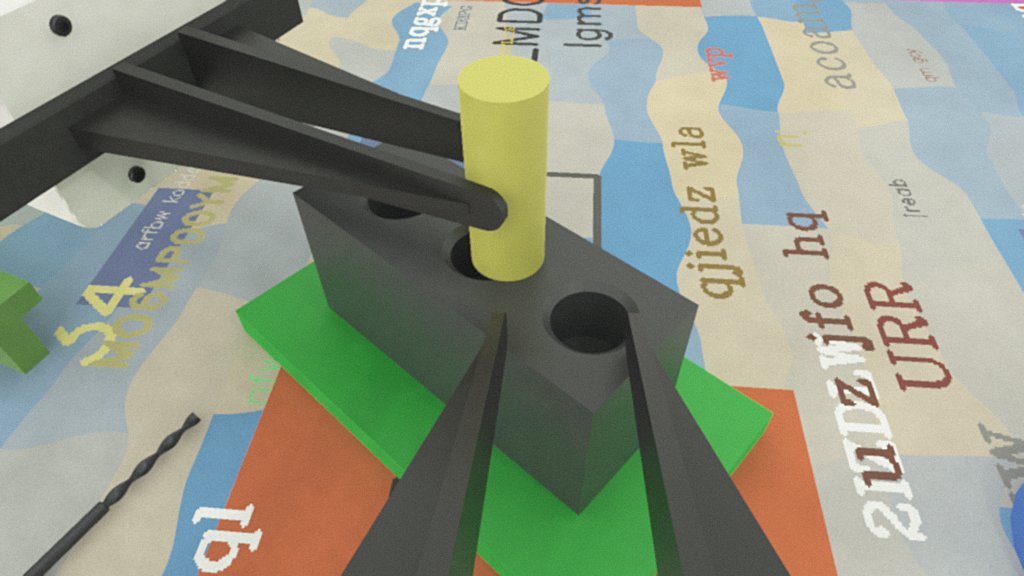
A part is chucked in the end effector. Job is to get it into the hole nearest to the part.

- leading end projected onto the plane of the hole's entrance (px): (508, 255)

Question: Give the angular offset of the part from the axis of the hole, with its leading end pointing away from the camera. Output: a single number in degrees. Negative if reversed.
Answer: 0
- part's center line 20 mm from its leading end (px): (506, 193)
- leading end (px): (508, 255)

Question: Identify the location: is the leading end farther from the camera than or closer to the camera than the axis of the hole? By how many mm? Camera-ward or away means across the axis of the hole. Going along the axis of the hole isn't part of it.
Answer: 3 mm closer
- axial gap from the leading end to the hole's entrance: 0 mm
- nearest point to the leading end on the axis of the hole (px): (486, 247)
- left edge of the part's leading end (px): (471, 256)
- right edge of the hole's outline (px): (523, 247)
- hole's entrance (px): (486, 248)
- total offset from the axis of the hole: 6 mm
